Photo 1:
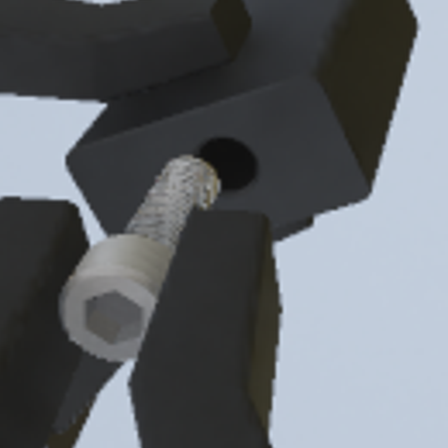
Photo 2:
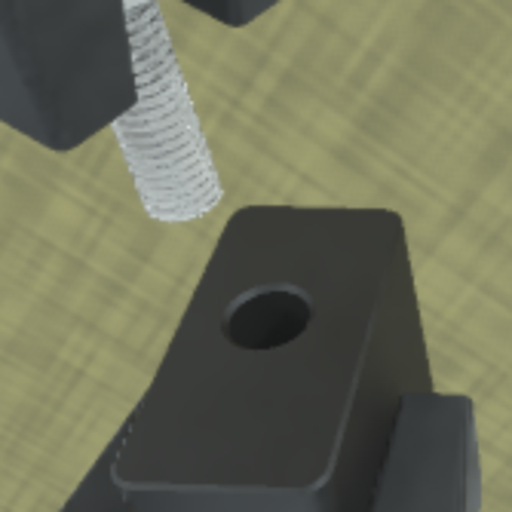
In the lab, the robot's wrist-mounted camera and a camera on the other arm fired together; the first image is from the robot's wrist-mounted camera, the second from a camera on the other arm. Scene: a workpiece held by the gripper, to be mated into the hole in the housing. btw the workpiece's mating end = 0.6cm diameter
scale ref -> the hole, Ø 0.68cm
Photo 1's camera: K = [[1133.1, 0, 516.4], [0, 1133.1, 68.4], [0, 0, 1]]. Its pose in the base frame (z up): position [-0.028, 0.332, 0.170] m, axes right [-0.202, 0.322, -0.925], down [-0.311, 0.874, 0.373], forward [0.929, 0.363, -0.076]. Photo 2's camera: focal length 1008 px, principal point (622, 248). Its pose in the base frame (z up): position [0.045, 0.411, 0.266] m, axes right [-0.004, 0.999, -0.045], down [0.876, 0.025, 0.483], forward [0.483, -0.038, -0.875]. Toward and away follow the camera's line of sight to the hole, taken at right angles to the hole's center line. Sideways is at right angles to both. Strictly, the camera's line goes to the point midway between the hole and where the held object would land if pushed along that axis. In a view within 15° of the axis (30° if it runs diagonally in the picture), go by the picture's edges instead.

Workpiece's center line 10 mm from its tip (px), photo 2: (143, 92)
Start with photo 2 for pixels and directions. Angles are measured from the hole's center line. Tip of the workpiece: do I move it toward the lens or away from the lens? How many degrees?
Away from the lens, 3°
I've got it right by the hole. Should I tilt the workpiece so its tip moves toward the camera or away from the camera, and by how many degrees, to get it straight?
Tip away from the camera, 3°
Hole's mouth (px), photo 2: (268, 315)
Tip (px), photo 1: (190, 182)
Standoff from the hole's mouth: 11.5 mm
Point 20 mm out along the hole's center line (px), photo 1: (169, 270)
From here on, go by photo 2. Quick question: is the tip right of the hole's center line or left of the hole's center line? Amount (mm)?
3.0 mm left
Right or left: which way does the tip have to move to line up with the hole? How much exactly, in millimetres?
3.0 mm right
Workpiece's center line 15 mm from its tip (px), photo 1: (146, 260)
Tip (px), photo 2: (184, 200)
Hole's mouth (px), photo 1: (225, 167)
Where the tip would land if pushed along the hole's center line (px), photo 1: (221, 129)
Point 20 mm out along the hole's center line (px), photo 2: (204, 127)
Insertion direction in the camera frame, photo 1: [0.03, -0.41, 0.91]
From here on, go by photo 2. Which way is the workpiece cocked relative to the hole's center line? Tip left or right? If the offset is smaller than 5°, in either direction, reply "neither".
neither
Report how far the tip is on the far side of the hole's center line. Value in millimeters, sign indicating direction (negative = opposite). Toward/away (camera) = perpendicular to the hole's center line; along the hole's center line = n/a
3.6
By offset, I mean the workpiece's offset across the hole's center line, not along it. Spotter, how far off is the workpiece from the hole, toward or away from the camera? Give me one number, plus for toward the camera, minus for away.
-3.6 mm
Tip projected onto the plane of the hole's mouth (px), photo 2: (222, 300)
